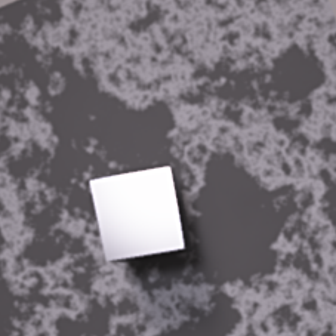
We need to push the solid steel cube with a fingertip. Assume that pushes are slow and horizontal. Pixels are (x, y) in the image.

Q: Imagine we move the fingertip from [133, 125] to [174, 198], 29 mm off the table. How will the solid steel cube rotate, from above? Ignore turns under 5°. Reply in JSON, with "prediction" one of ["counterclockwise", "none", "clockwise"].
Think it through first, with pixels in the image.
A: In the image, it goes mostly down.
The center of mass is at [145, 219]. Projected to the push's height, it's at [141, 216].
The push's line passes right of the center of mass.
Pushing down, right of the center of mass, turns it clockwise.
Answer: {"prediction": "clockwise"}
